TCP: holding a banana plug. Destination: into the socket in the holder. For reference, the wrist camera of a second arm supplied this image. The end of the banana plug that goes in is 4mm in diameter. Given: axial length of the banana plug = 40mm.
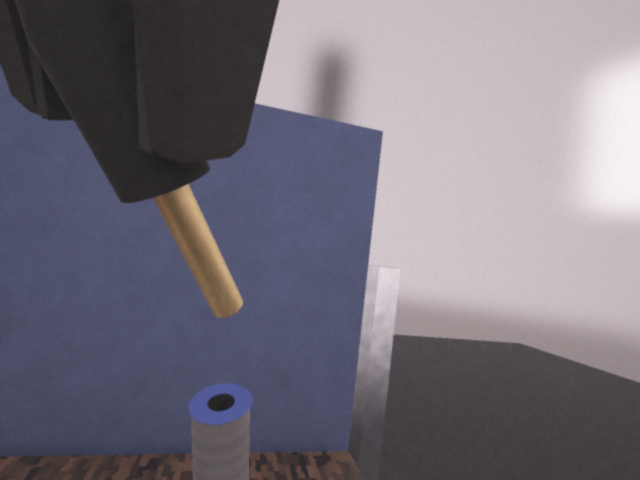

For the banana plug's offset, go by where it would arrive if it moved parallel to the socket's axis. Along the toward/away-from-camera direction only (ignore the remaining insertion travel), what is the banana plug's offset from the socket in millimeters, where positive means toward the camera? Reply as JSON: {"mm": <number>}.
{"mm": 6.8}
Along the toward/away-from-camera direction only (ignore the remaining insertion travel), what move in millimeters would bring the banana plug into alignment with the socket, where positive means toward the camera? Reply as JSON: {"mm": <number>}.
{"mm": -6.8}
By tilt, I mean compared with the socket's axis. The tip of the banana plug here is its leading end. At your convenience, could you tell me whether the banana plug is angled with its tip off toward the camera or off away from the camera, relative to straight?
Away
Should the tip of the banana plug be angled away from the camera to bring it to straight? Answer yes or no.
no
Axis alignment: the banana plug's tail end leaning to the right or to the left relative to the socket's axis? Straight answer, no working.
Left
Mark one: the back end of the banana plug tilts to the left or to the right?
left
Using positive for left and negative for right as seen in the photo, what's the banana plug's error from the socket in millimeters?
-1.3 mm
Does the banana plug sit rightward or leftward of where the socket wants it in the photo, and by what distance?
Rightward, 1.3 mm
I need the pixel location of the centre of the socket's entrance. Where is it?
[221, 402]
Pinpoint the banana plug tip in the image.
[230, 310]
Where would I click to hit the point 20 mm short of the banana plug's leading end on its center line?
[158, 165]
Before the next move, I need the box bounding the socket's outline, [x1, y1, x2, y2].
[207, 393, 234, 411]
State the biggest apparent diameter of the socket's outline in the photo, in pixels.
28
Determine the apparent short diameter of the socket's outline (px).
17
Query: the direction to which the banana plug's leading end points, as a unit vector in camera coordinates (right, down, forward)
[0.26, 0.85, 0.45]
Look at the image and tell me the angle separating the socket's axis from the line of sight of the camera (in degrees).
53
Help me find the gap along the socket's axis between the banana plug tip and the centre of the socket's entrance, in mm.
18.7
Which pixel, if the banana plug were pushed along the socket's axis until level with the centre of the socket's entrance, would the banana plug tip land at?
[229, 432]
